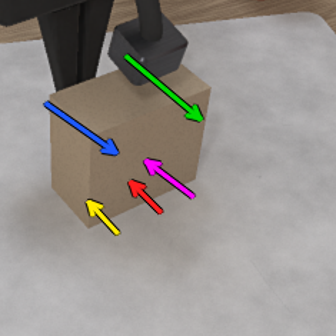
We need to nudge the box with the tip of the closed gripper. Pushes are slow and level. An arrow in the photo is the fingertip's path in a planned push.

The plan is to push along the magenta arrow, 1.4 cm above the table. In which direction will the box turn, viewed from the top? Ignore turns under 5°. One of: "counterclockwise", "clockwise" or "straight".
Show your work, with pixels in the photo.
The push goes from (192, 195) to (146, 161).
In the photo, it goes mostly left.
The center of mass is at (127, 139). Projected to the push's height, it's at (125, 169).
The push's line passes above the center of mass.
Pushing left, above the center of mass, turns it counterclockwise.
Answer: counterclockwise
